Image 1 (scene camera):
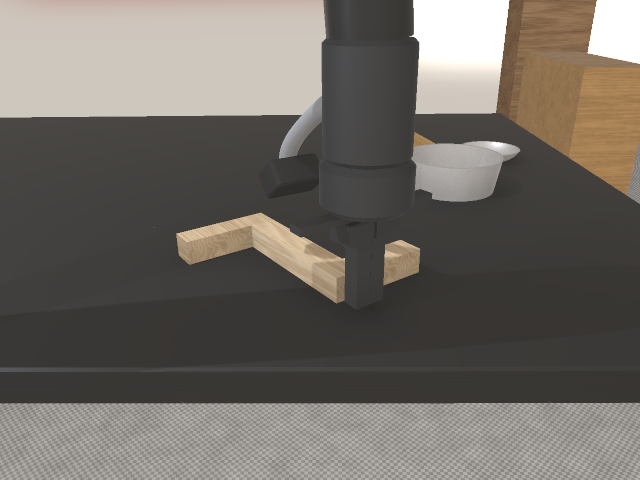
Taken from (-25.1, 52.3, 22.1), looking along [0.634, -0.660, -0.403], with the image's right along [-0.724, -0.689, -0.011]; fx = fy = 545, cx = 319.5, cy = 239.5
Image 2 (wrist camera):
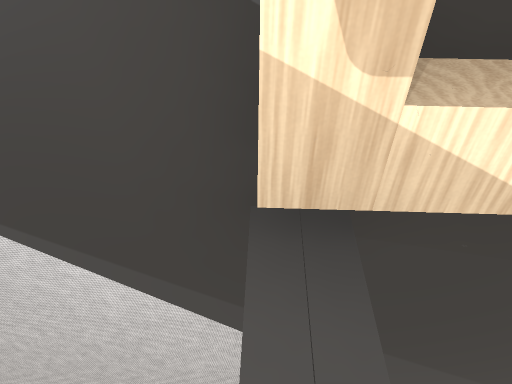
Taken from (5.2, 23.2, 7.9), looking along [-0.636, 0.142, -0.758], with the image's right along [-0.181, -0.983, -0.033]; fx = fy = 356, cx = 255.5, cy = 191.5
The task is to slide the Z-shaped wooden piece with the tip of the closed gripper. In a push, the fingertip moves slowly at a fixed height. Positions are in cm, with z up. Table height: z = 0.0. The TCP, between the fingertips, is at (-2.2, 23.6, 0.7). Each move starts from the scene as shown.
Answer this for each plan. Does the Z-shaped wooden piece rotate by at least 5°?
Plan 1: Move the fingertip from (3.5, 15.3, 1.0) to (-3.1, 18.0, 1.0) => Yes.
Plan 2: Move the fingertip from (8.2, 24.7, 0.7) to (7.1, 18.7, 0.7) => No.
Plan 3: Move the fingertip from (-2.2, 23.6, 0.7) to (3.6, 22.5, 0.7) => No.
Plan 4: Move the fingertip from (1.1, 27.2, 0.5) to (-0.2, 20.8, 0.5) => Yes.
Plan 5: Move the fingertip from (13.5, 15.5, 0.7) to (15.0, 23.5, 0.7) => Yes.
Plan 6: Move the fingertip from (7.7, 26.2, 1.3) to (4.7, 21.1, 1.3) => Yes.
